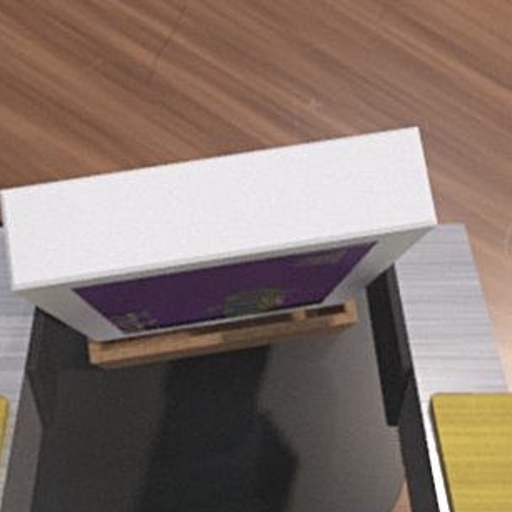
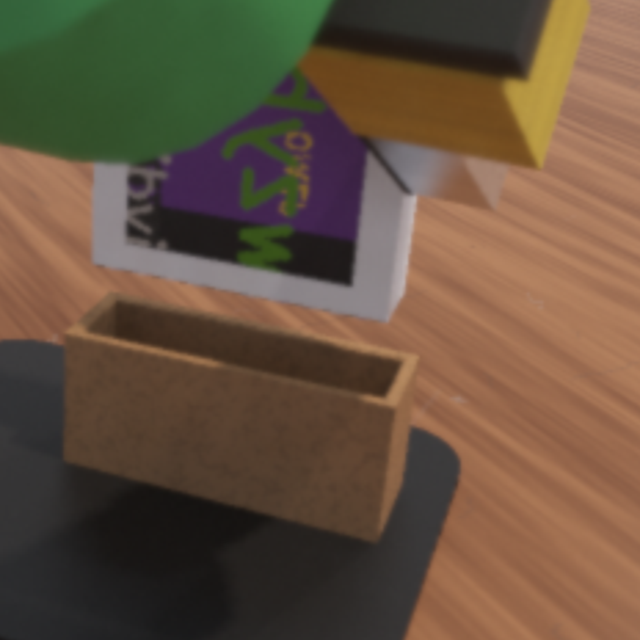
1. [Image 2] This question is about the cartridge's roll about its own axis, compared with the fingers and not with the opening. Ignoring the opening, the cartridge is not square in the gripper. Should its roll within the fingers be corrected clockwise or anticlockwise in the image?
Clockwise
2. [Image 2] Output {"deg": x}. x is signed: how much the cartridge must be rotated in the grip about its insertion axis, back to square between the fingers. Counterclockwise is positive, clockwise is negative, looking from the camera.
{"deg": -8}
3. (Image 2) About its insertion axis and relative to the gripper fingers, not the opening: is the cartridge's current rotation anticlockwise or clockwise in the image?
anticlockwise
